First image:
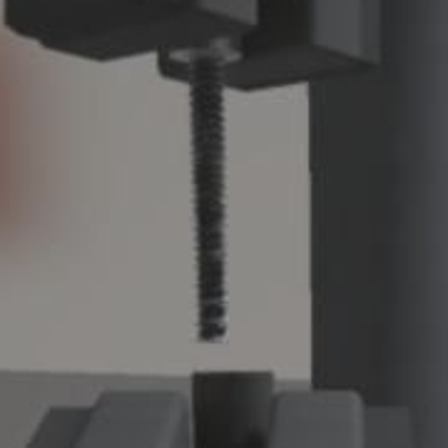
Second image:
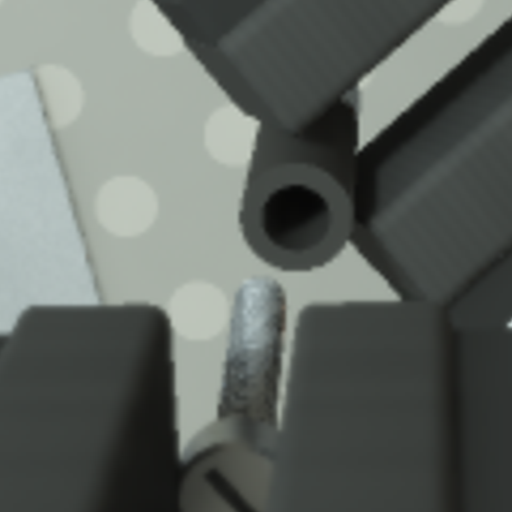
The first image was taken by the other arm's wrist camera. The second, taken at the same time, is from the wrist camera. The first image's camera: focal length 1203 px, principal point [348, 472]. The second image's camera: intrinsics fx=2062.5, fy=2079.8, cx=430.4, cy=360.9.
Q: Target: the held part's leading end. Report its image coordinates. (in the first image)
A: [212, 343]
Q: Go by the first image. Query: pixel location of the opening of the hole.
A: [232, 371]
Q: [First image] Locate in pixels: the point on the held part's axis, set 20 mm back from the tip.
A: [208, 153]
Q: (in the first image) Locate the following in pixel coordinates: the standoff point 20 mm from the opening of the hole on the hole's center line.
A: [230, 175]
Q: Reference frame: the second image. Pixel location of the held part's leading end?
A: [261, 300]
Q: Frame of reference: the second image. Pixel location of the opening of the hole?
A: [296, 218]
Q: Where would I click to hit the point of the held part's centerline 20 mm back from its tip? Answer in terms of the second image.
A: [248, 408]
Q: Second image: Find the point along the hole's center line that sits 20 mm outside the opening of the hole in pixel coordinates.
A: [282, 315]
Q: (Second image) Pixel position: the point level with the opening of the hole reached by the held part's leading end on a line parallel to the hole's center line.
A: [263, 287]
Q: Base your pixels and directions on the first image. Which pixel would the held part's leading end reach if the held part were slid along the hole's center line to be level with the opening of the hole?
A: [212, 369]
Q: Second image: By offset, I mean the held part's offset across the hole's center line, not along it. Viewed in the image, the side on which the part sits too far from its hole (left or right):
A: Left
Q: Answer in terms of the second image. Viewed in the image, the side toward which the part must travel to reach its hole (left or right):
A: Right
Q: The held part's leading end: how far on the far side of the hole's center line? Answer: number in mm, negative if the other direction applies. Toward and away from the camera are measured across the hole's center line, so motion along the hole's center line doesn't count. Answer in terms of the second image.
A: 5.8
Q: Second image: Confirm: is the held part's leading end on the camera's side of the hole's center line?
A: no
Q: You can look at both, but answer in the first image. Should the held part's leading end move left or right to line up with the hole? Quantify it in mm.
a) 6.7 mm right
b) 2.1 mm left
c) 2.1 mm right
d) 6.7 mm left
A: c
